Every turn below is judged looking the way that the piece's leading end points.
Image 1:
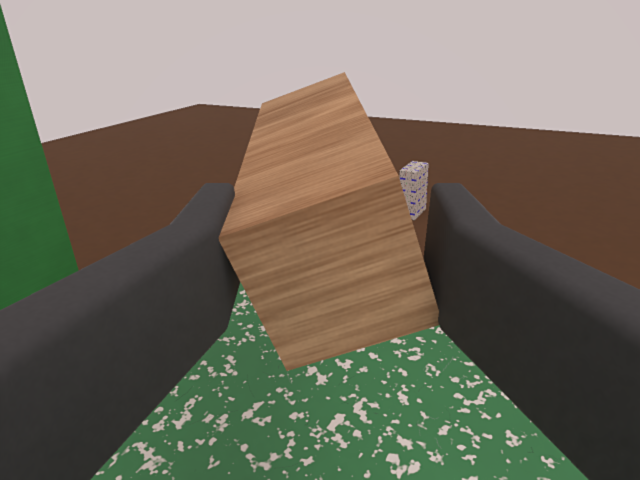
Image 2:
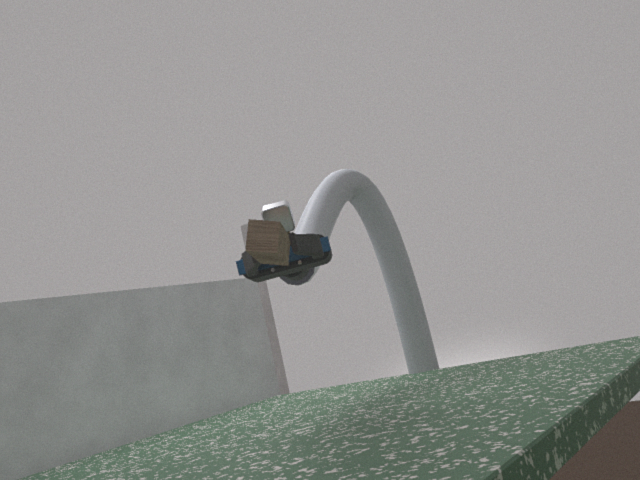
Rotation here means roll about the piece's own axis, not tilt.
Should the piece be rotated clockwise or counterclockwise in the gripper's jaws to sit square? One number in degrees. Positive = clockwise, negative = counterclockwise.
20

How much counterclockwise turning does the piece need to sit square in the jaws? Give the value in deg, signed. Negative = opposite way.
-20
